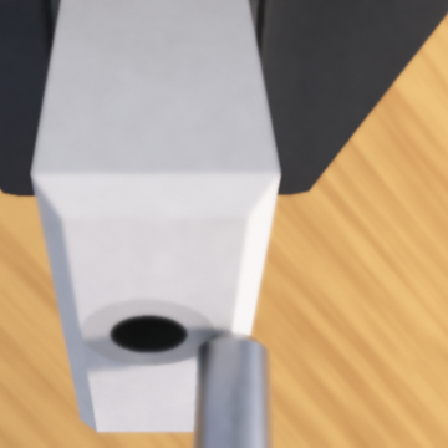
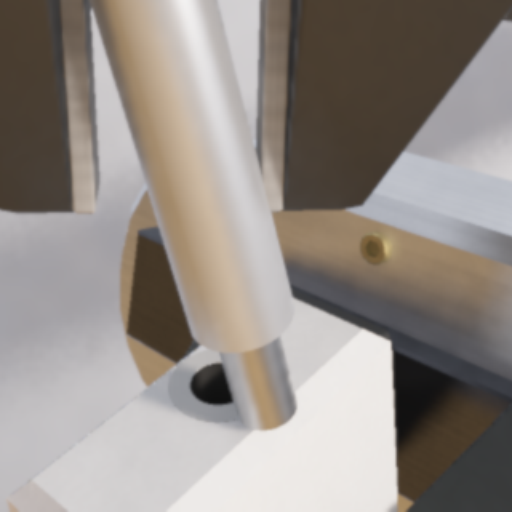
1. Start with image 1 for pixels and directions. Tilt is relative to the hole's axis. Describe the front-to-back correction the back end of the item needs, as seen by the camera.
Leaning toward the camera

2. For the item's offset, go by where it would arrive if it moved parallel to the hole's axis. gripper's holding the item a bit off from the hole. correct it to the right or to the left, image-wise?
to the left

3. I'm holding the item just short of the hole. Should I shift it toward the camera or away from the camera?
I should shift it toward the camera.

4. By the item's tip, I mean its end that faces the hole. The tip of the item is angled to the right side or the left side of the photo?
It is angled to the right side.

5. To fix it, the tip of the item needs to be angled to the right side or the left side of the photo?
It needs to be angled to the left side.
